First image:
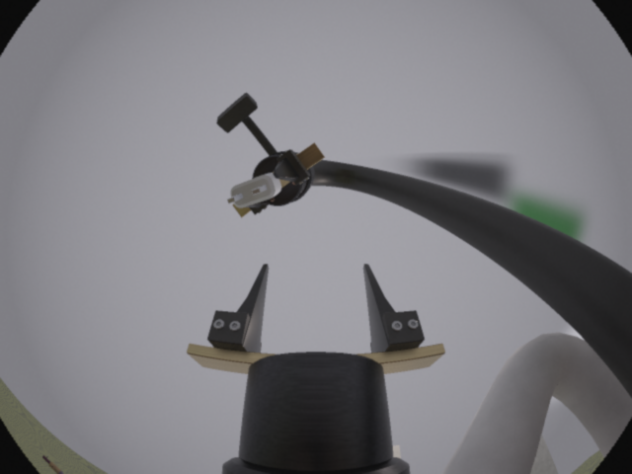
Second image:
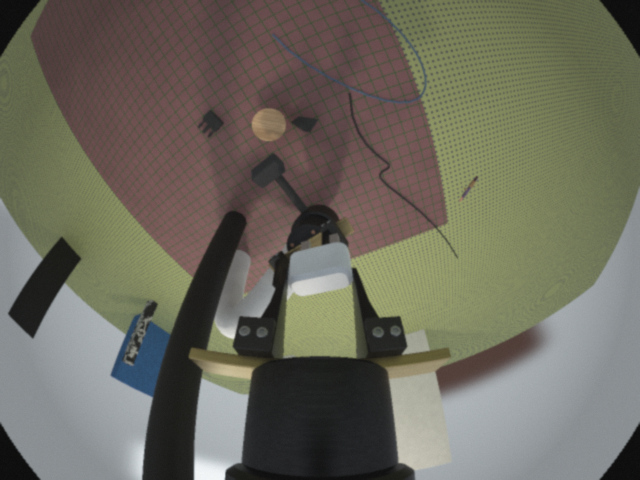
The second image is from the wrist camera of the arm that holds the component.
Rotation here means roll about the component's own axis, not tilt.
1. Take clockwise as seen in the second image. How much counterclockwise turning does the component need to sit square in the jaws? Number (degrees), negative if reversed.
-18
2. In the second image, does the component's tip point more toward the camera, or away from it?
away
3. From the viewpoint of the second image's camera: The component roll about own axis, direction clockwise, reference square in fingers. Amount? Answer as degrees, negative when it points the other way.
-18
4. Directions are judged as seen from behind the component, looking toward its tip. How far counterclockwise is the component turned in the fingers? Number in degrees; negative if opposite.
18
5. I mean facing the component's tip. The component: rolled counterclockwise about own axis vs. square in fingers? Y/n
no
